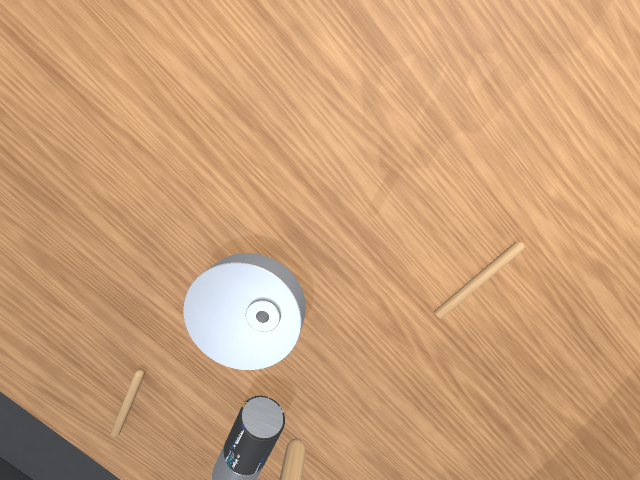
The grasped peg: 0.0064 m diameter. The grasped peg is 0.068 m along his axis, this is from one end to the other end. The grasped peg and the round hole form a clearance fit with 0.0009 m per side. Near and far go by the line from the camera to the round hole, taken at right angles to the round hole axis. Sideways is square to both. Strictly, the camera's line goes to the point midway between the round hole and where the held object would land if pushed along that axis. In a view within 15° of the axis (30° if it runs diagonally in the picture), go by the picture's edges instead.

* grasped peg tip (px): (297, 441)
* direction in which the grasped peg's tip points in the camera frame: [0.05, -0.24, 0.97]
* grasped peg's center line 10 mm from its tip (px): (291, 474)
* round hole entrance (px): (262, 316)
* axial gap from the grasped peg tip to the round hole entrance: 74.3 mm
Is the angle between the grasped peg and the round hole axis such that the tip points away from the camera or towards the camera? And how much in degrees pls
0°
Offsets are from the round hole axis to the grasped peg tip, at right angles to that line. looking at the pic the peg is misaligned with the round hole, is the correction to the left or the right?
to the left
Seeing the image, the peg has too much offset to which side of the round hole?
The right
